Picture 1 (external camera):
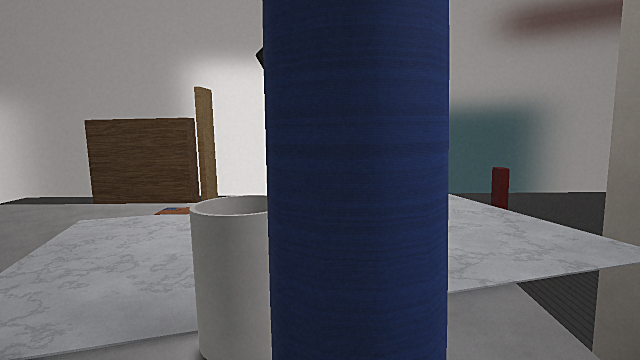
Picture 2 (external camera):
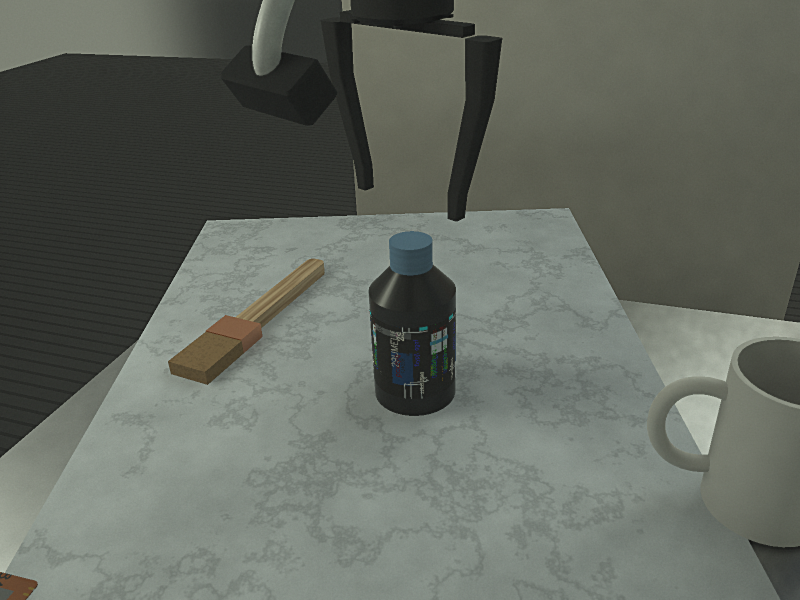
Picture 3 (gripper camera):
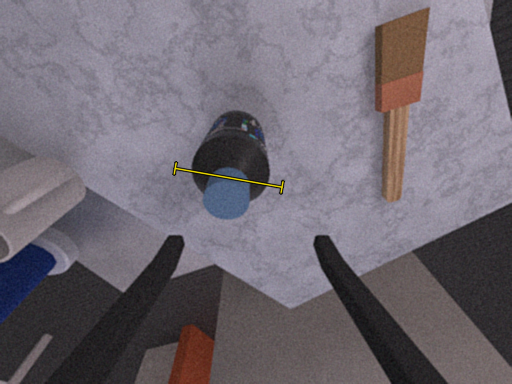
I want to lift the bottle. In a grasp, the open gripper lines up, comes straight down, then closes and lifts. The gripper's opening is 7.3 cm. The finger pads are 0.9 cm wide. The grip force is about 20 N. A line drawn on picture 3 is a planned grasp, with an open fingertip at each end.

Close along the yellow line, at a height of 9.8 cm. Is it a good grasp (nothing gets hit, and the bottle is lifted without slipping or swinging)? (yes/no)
yes
